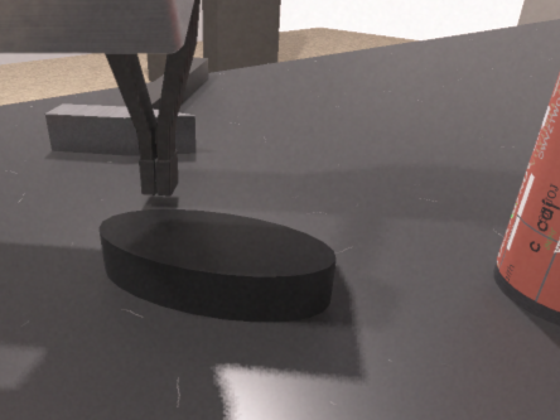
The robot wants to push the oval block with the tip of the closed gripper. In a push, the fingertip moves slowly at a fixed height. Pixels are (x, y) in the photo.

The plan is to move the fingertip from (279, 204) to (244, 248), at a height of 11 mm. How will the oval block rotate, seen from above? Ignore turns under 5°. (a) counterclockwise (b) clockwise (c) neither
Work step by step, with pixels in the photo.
In the photo, it goes mostly down.
The center of mass is at (210, 260). Projected to the push's height, it's at (210, 255).
The push's line passes right of the center of mass.
Pushing down, right of the center of mass, turns it clockwise.
Answer: b
